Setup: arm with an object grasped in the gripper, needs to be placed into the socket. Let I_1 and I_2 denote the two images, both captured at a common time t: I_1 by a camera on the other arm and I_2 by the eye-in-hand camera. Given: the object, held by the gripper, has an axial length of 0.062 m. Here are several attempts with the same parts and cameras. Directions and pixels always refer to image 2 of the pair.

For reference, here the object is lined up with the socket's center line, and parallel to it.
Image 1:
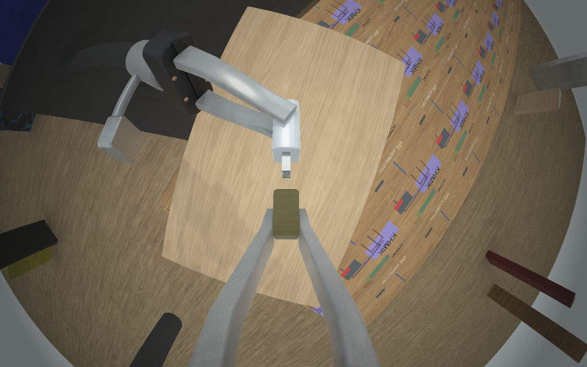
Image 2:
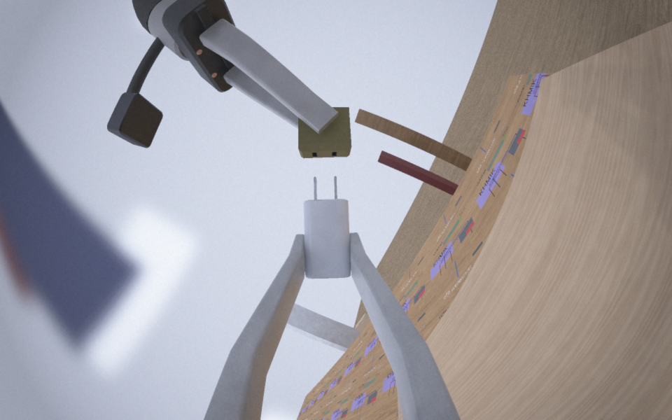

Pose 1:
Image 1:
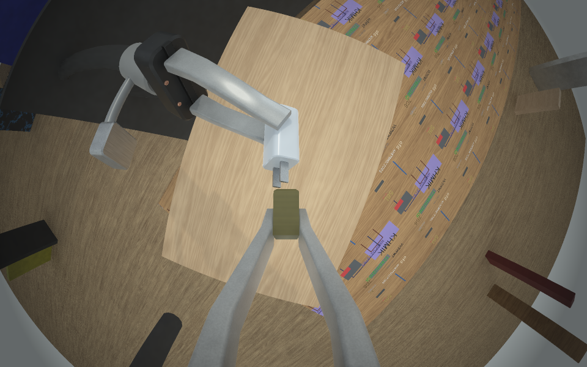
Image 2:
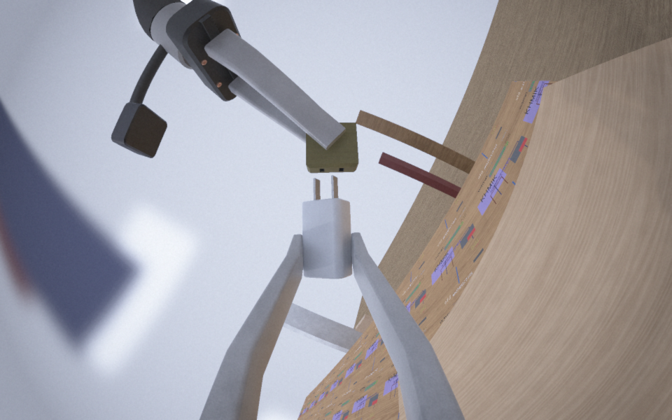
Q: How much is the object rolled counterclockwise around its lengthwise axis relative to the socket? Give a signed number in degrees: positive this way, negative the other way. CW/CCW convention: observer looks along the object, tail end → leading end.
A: +27

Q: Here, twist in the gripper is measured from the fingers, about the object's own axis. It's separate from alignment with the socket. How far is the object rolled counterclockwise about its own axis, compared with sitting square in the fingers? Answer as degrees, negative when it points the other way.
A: +27

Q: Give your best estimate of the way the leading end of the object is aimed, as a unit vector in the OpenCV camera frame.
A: [-0.03, -0.99, 0.12]

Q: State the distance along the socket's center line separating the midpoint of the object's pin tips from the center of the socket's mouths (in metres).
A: 0.006 m

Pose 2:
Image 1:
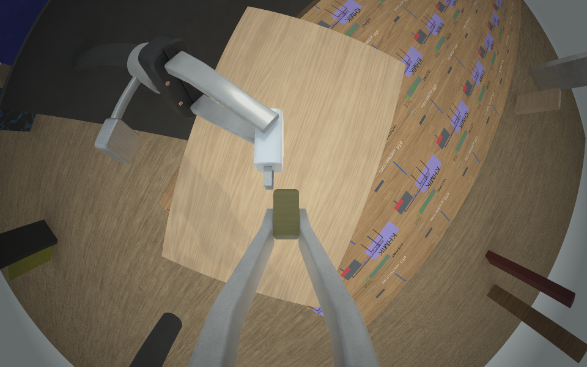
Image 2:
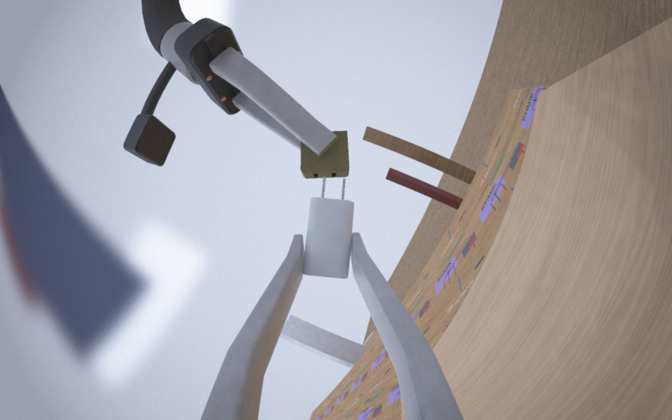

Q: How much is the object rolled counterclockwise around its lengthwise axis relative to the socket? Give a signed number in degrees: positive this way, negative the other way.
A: -2

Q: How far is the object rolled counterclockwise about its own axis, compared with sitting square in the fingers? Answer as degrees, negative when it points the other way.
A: 0

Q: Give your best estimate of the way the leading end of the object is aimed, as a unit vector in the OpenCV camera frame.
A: [0.09, -0.98, 0.18]

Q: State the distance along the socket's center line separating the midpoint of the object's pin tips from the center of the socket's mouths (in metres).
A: 0.007 m

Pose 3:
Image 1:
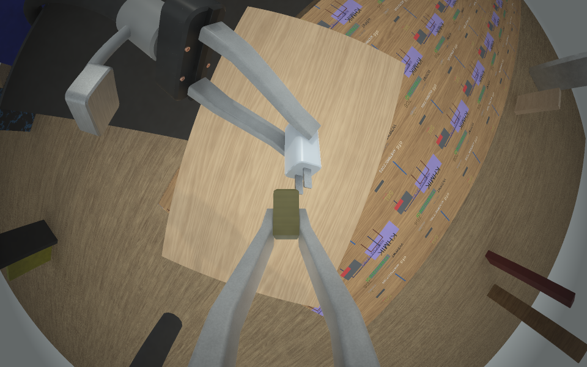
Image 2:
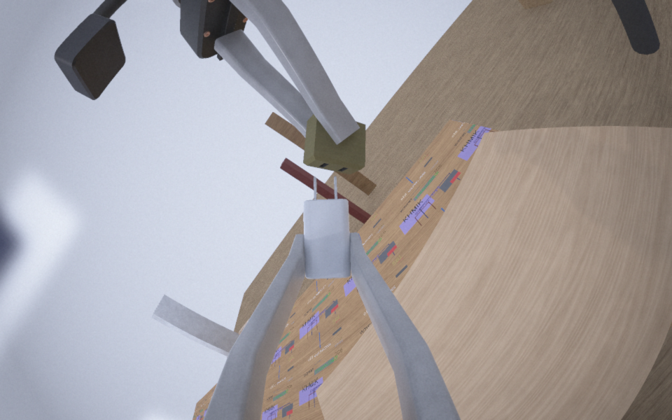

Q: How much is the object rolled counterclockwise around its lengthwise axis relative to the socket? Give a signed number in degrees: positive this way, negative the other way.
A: +27

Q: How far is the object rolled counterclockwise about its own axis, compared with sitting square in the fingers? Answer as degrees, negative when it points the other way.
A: 0

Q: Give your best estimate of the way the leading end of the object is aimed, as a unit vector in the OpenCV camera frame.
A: [-0.03, -0.99, 0.11]

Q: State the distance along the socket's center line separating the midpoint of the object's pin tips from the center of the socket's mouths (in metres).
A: 0.003 m

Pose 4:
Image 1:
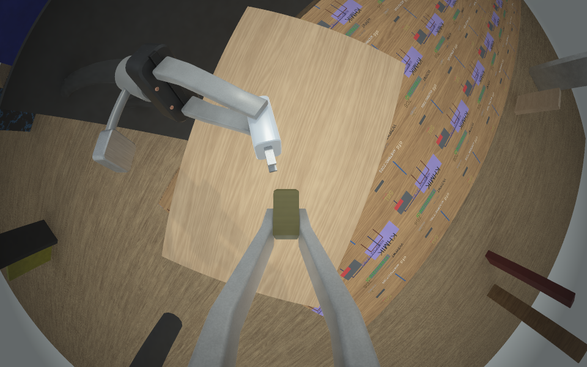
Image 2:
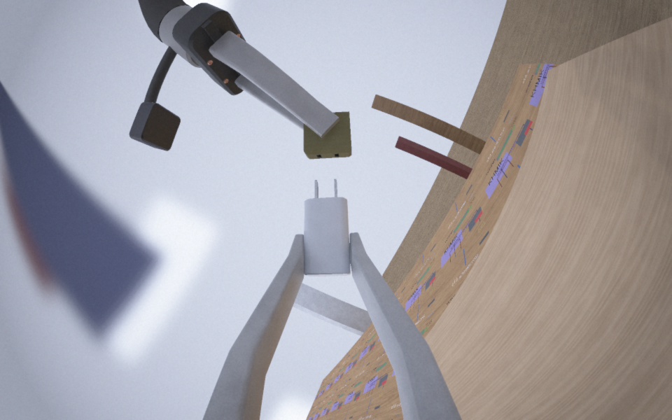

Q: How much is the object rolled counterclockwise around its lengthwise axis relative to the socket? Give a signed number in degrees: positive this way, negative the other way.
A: 0

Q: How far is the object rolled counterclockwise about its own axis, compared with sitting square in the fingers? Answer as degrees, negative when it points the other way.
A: +5

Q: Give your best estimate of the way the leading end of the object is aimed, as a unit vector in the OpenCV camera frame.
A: [-0.02, -0.95, 0.30]

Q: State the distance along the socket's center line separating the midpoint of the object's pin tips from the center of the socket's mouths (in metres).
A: 0.020 m

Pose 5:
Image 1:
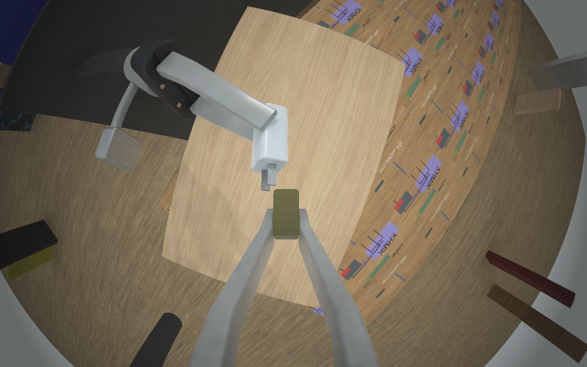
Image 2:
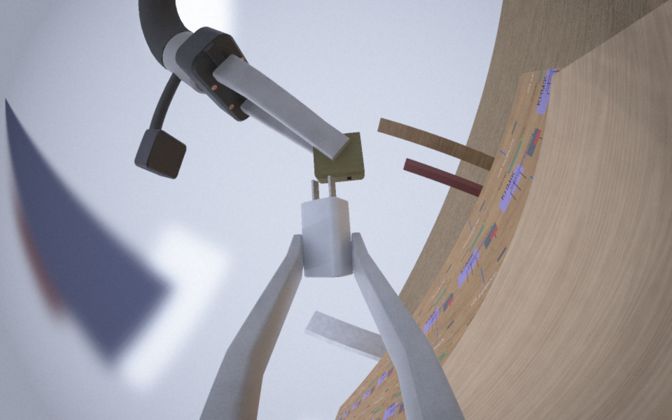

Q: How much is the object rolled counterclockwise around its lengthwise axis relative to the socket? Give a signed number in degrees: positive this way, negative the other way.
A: +24

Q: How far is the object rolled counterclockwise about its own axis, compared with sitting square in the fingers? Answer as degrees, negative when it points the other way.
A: +31

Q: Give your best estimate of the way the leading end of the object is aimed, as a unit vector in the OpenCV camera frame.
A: [-0.06, -0.98, 0.17]

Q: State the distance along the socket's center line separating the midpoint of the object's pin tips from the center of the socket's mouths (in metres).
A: 0.002 m
